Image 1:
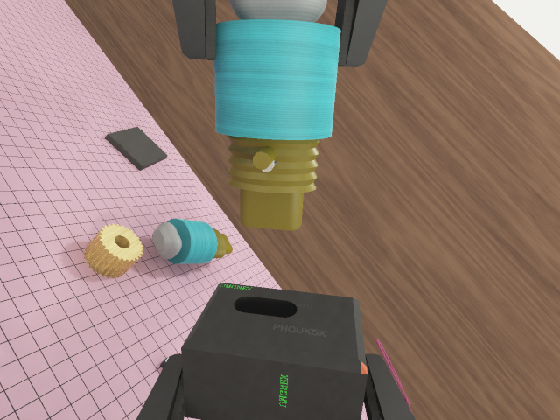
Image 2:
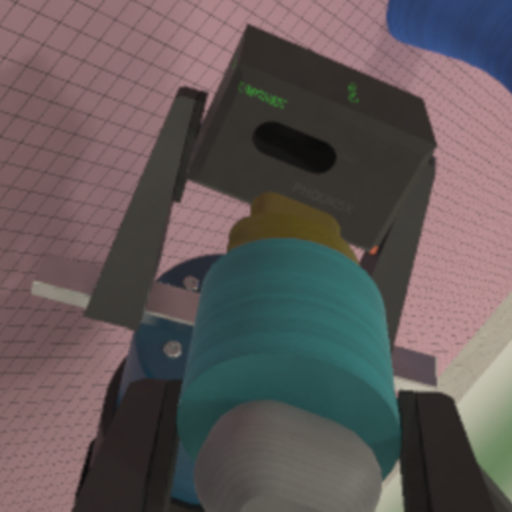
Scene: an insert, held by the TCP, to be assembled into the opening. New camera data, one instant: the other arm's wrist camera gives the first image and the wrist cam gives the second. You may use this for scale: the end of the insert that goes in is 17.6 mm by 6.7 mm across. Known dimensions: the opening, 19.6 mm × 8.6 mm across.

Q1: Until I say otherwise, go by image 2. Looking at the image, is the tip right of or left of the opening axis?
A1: Right
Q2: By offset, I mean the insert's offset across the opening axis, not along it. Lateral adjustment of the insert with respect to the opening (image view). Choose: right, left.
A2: Left
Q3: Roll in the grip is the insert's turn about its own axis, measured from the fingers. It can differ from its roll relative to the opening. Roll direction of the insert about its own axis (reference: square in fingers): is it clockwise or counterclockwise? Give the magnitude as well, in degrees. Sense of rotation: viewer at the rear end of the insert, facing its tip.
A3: Clockwise, 23°
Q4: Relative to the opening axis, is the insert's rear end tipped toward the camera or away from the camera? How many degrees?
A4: 0°
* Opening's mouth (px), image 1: (265, 306)
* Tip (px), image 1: (270, 224)
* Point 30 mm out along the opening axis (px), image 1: (268, 214)
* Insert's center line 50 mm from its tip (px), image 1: (276, 27)
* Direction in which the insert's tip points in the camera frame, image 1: [-0.04, 0.95, 0.32]
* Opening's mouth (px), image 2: (294, 147)
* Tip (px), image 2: (295, 216)
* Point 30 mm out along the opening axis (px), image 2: (291, 227)
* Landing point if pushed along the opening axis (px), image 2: (297, 146)
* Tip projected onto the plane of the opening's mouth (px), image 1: (267, 305)
